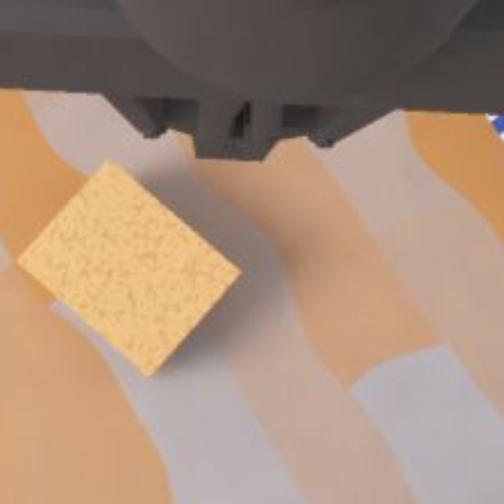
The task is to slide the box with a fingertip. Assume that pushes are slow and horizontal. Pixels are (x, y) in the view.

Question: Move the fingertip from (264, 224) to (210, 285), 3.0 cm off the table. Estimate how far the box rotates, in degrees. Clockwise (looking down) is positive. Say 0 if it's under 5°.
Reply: 21
